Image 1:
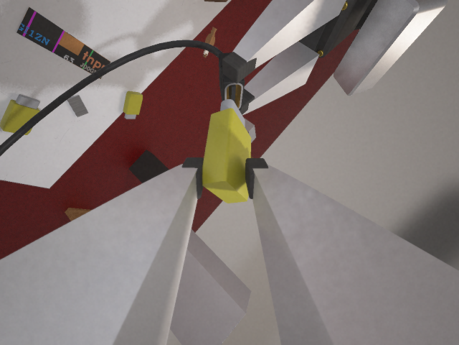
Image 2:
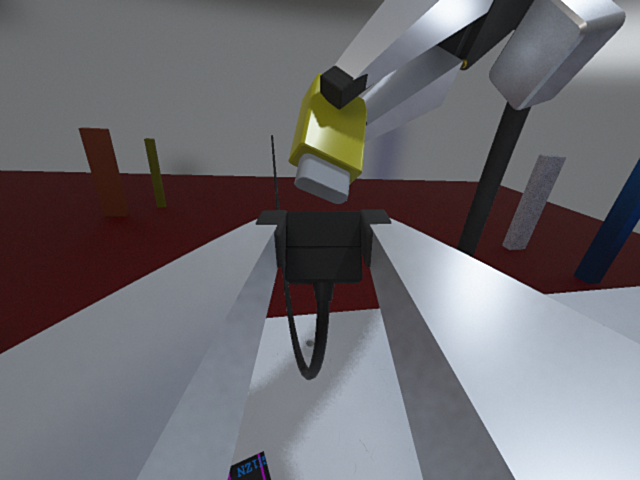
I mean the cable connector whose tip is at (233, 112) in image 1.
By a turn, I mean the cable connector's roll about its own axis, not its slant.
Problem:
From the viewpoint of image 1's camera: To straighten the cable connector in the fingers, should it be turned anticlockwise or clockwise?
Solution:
Clockwise
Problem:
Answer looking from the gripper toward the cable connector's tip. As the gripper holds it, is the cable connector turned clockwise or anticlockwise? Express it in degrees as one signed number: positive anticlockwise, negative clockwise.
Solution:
28
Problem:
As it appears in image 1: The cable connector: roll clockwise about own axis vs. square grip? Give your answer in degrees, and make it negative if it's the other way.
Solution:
-28
